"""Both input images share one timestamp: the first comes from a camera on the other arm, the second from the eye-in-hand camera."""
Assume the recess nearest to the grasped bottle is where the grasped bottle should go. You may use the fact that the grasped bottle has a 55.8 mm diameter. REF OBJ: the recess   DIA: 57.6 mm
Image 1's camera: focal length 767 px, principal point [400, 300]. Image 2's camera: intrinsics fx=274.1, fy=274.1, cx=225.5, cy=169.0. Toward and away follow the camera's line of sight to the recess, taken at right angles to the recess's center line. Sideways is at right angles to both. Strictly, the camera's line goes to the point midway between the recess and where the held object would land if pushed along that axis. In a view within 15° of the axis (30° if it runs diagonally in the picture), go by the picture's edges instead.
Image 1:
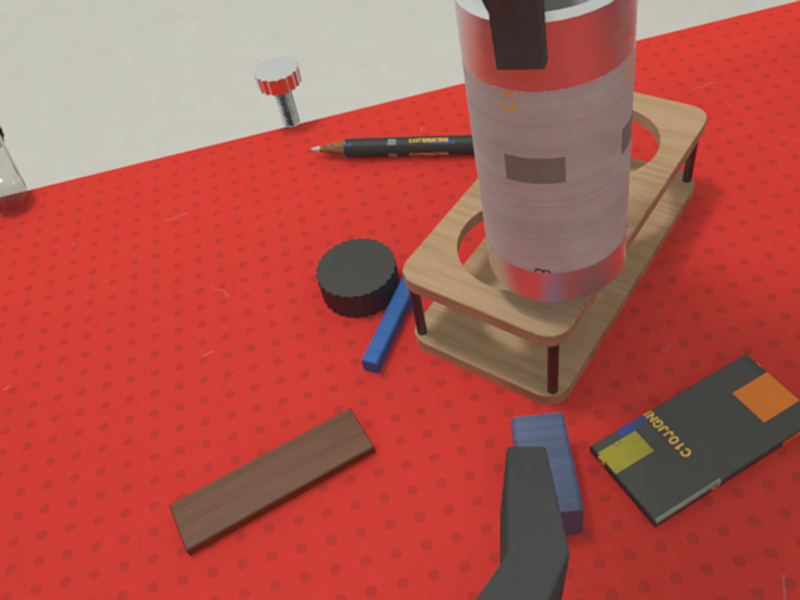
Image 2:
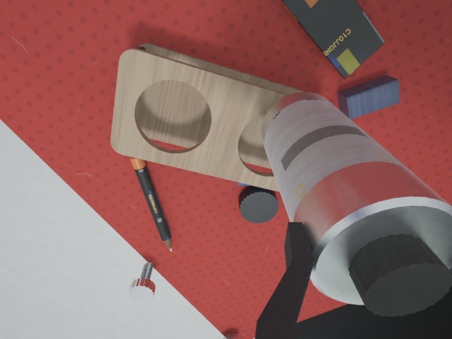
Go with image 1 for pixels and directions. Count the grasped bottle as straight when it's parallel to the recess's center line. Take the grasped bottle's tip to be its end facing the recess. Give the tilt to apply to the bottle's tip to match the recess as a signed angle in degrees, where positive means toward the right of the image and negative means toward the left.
-2°
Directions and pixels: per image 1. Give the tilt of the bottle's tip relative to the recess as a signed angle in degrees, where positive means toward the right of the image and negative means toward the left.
+2°
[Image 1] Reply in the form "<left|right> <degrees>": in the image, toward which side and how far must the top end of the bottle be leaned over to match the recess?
right 2
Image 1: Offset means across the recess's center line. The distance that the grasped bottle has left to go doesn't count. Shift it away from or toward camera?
Away
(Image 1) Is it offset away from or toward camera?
Toward
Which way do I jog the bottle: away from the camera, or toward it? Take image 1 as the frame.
away
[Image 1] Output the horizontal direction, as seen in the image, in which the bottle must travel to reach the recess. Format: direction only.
left
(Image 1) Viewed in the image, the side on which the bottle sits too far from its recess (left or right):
Right
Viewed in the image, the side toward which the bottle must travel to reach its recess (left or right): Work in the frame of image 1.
Left
